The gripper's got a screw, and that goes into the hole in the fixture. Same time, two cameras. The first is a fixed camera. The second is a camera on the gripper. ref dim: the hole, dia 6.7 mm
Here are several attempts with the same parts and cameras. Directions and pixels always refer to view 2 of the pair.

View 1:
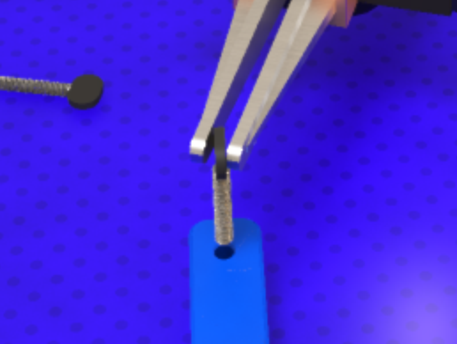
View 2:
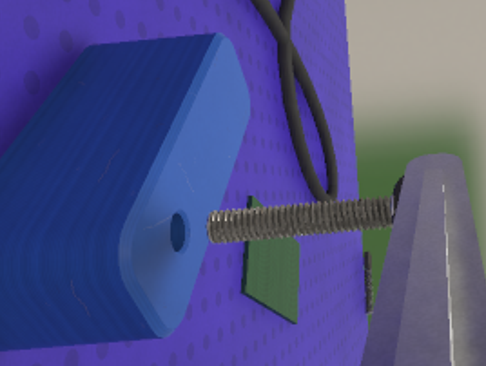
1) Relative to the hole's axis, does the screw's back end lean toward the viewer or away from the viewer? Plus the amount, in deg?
0 degrees
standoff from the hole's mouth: 5.7 mm

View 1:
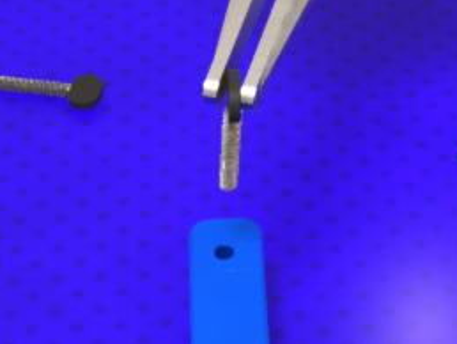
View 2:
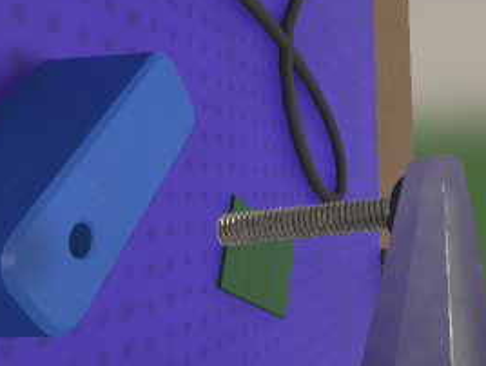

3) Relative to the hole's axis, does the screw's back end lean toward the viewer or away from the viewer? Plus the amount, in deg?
toward, 2 degrees
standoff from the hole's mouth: 29.6 mm

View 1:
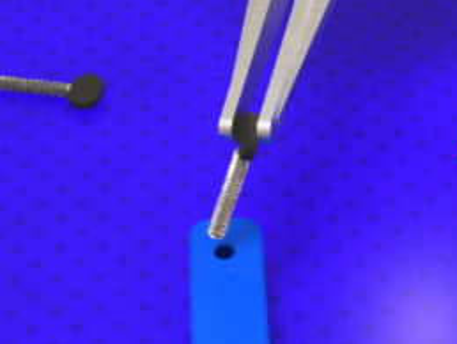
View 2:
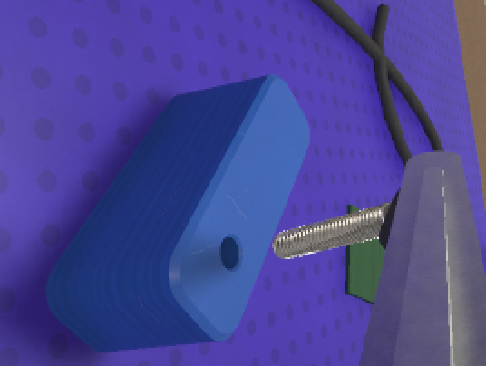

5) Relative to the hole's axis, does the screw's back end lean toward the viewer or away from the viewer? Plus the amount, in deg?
toward, 21 degrees
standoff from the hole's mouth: 10.2 mm

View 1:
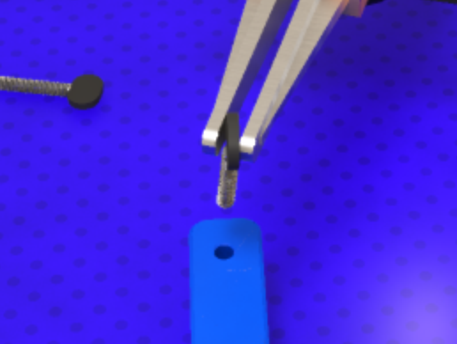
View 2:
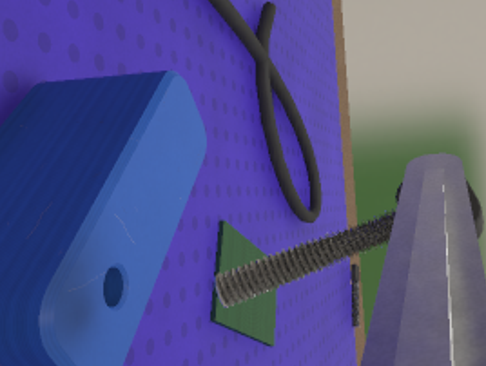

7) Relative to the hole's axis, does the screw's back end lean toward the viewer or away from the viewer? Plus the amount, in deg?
away, 8 degrees
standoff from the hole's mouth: 19.4 mm

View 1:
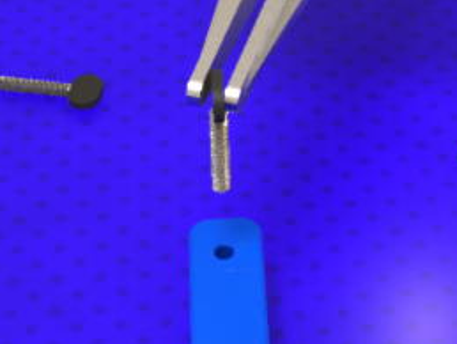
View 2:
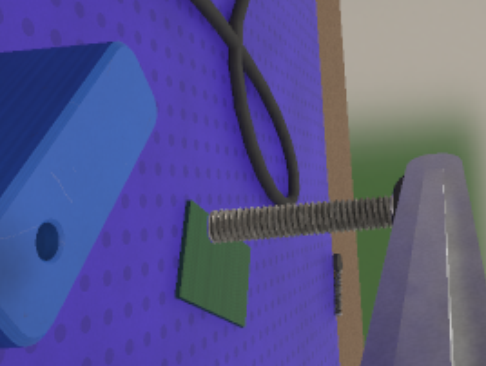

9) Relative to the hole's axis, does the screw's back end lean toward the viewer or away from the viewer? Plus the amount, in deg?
0 degrees
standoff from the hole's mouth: 29.3 mm

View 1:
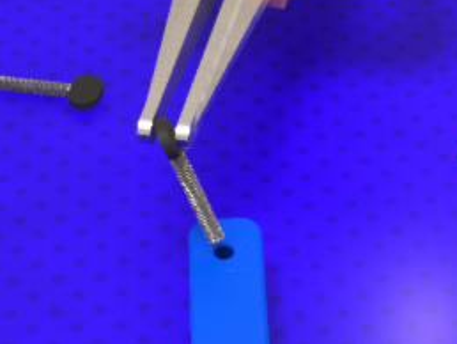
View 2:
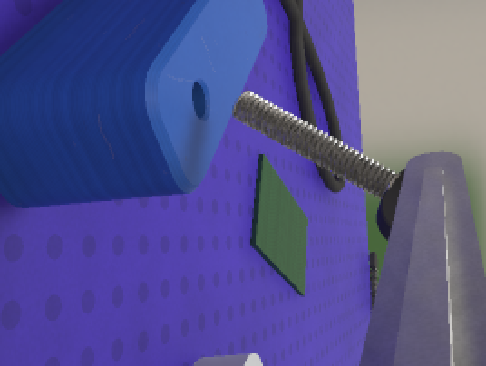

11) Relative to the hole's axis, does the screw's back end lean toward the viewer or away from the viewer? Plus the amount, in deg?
toward, 11 degrees
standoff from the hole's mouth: 6.5 mm
